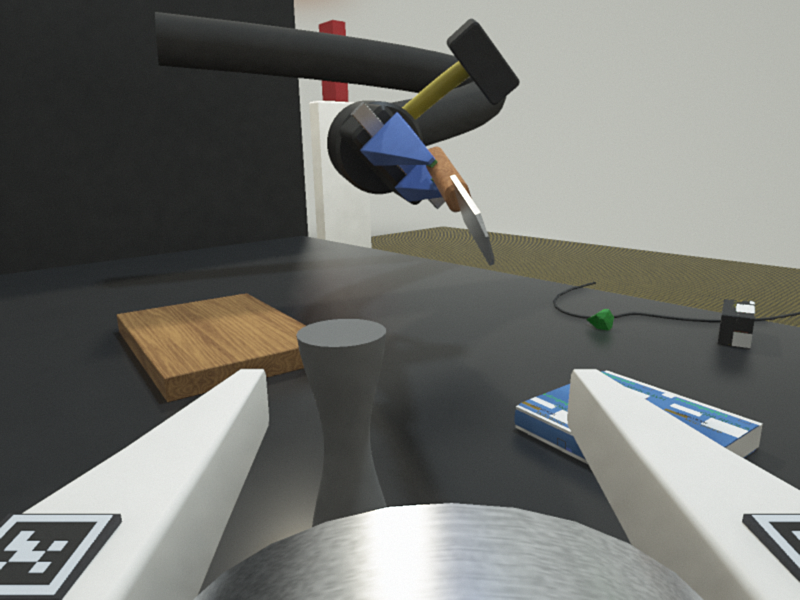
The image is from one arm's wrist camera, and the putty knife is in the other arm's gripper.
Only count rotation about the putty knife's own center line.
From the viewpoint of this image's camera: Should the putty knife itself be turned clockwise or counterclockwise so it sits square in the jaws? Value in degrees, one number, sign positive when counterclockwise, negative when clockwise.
23
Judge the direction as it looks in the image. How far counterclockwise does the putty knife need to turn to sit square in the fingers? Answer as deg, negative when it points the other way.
23
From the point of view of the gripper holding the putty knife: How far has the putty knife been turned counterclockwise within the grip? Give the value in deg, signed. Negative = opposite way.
23
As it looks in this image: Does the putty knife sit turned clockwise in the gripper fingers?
Yes
